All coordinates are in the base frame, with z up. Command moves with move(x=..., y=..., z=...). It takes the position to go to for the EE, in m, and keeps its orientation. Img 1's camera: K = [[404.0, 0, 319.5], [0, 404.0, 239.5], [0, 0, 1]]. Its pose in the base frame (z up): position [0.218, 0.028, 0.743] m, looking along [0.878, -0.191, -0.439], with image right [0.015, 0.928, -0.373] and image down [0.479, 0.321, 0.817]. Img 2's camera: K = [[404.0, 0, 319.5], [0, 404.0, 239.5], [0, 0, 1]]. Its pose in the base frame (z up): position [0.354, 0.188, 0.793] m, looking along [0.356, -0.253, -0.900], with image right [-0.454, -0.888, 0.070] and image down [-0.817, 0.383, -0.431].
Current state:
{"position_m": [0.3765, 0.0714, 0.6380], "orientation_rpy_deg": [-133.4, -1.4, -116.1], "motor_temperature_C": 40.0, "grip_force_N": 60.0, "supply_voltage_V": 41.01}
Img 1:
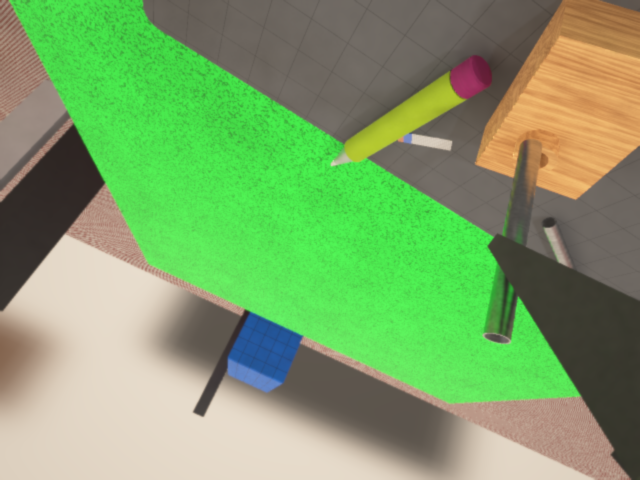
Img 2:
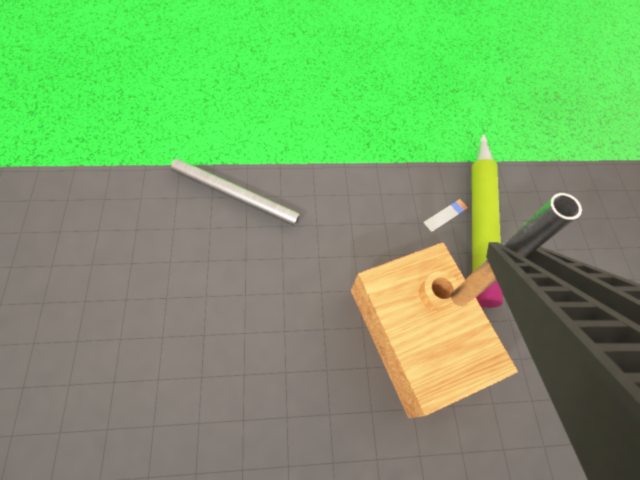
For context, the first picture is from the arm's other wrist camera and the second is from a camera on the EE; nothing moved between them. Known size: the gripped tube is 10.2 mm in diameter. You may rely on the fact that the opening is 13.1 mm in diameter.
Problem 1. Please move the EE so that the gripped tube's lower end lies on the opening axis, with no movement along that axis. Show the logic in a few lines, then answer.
Now at [0.3765, 0.0714, 0.6380]
Move by [0.0091, 0.0055, 0.0000]
x: 0.3765 + 0.0091 = 0.3856
y: 0.0714 + 0.0055 = 0.0769
z: 0.6380 + 0.0000 = 0.6380
So: move(x=0.3856, y=0.0769, z=0.6380)
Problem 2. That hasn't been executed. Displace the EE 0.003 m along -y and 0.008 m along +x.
move(x=0.3845, y=0.0684, z=0.6380)
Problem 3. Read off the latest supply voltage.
41.01 V
